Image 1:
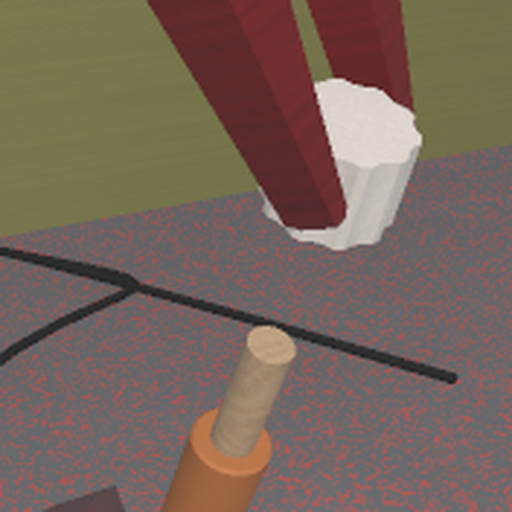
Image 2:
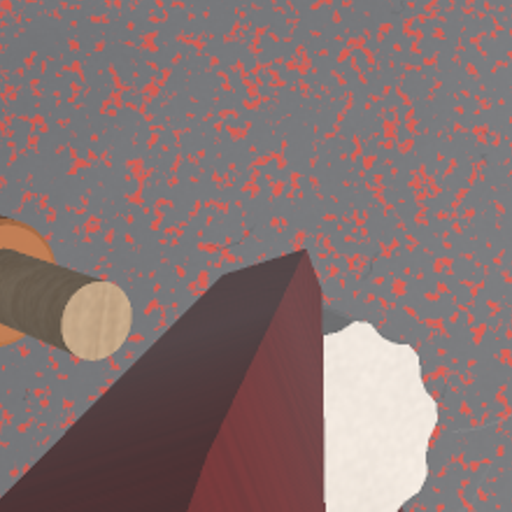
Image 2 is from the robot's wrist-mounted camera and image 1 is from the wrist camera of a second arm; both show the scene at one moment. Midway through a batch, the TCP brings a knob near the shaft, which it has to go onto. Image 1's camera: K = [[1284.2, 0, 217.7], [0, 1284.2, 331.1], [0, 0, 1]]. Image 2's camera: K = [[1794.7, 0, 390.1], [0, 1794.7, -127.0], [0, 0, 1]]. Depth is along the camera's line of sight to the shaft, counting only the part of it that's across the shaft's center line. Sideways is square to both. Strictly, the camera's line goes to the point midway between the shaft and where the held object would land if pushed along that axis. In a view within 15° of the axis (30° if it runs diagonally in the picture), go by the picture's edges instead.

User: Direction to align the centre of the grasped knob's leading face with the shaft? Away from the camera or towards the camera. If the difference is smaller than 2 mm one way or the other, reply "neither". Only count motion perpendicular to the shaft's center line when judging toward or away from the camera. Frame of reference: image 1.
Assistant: neither

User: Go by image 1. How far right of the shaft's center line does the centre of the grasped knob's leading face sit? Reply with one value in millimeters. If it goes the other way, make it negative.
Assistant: -0.6

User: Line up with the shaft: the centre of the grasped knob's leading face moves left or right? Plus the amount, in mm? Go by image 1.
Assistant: Right, 0.6 mm

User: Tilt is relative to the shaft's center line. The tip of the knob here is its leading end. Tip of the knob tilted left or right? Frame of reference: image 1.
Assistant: Right

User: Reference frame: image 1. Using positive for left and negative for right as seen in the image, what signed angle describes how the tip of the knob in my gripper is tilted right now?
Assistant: -4°
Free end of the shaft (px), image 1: (271,345)
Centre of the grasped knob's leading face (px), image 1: (325,203)
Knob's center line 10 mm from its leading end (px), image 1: (344,144)
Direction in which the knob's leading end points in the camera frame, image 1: [-0.19, 0.69, 0.70]
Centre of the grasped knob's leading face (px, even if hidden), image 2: (258,398)
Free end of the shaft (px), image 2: (97,320)
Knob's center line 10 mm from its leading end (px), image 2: (317,428)
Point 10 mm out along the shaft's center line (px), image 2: (144,339)
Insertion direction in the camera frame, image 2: [-0.58, 0.03, 0.81]
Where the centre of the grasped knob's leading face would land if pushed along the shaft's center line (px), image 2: (99,335)
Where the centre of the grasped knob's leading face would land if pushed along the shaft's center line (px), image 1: (265,349)
